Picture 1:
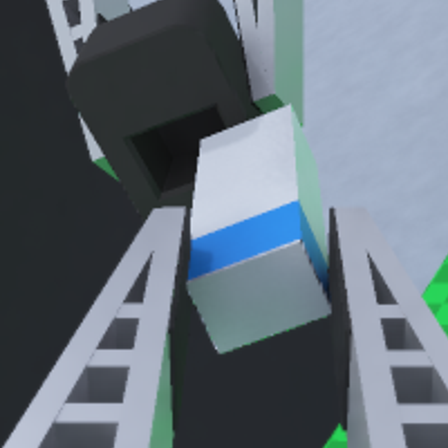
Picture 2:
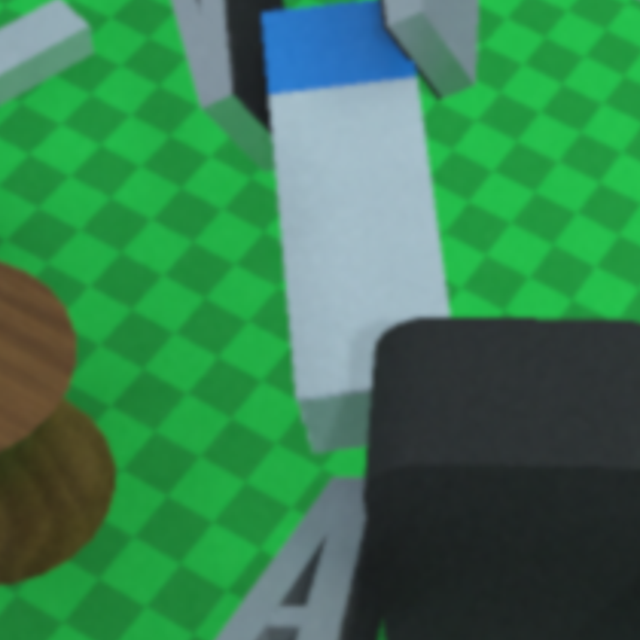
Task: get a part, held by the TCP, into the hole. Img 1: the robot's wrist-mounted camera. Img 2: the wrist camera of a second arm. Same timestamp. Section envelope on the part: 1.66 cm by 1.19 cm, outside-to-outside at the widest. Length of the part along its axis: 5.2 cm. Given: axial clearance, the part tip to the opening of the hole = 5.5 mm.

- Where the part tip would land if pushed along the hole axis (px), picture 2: [380, 462]
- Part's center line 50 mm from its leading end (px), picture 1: [259, 292]
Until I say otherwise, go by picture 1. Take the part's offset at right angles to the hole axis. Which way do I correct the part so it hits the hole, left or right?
left
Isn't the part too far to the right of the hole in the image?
Yes
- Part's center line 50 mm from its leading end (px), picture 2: [341, 50]
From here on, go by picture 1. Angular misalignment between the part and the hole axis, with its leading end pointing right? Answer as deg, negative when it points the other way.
-3.6
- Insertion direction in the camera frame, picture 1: [0.11, -0.58, 0.81]
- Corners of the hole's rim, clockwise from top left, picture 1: [128, 140], [214, 108], [244, 166], [160, 195]
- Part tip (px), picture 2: [383, 418]
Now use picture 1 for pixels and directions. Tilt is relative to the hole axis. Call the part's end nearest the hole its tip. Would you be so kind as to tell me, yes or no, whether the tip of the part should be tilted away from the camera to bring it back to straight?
No
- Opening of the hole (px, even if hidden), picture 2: [517, 454]
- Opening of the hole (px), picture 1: [186, 153]
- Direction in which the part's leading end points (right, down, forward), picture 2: [0.13, 0.91, -0.40]
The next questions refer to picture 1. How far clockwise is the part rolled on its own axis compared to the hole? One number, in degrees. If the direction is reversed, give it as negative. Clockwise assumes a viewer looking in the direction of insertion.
1.6
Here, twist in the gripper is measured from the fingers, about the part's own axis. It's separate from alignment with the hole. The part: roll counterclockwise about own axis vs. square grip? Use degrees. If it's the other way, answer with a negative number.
22.6
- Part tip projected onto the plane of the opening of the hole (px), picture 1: [262, 136]
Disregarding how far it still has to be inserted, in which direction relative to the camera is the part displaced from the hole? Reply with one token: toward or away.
toward
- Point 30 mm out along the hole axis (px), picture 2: [521, 229]
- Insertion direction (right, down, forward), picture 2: [-0.02, 0.87, -0.49]
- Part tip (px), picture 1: [259, 151]
